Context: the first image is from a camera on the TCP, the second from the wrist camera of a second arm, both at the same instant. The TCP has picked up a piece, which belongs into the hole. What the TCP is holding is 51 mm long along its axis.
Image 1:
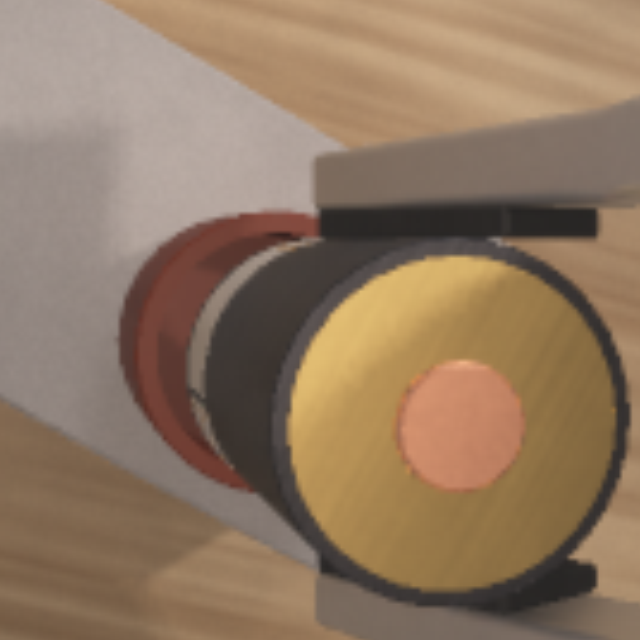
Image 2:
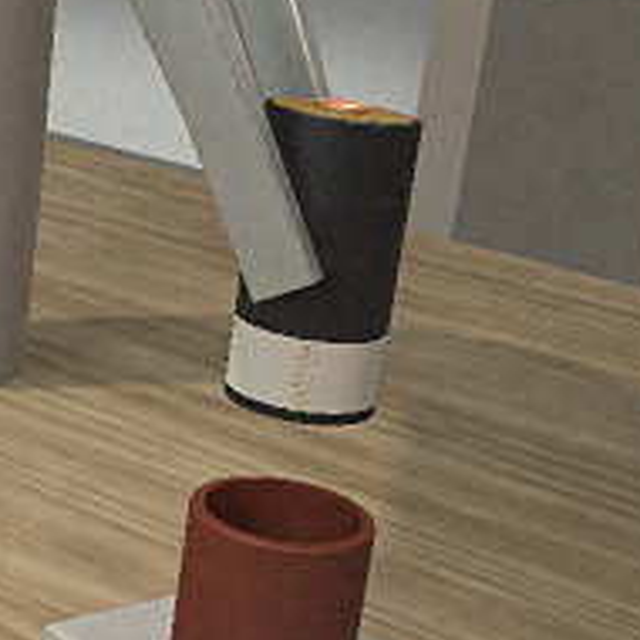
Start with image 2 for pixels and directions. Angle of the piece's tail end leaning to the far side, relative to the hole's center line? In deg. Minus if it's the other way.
0

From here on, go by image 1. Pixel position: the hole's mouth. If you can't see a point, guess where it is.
[278, 353]

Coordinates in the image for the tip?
[313, 368]

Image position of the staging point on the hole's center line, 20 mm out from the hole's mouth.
[313, 367]

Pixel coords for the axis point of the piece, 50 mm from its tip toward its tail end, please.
[457, 425]

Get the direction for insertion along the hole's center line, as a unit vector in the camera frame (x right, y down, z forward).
[-0.27, 0.00, 0.96]

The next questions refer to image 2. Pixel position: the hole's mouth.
[282, 510]

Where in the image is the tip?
[299, 400]

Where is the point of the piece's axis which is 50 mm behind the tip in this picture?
[343, 109]

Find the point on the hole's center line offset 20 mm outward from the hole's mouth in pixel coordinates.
[299, 401]

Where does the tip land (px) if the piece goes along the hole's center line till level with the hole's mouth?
[282, 510]

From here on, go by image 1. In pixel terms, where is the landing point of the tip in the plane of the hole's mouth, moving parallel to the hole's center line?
[279, 353]
